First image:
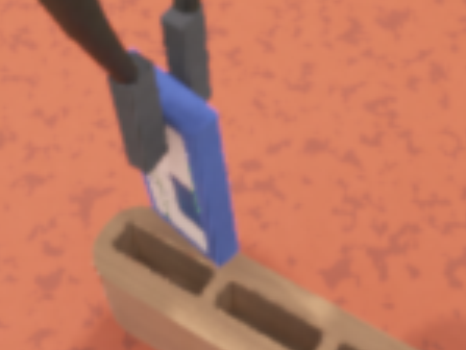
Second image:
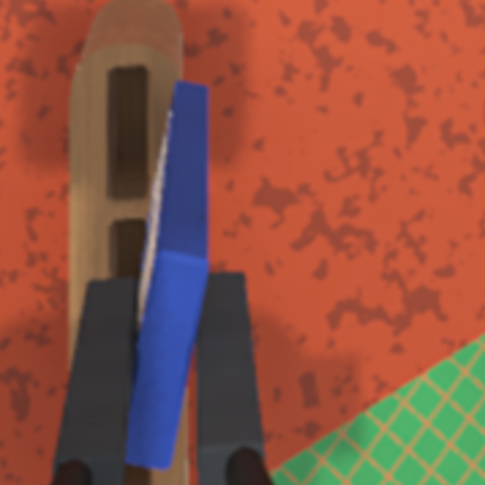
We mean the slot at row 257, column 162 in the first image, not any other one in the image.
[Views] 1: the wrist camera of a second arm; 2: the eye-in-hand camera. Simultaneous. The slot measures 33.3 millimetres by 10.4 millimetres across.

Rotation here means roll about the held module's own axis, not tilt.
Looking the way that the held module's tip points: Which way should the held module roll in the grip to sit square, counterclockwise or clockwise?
counterclockwise
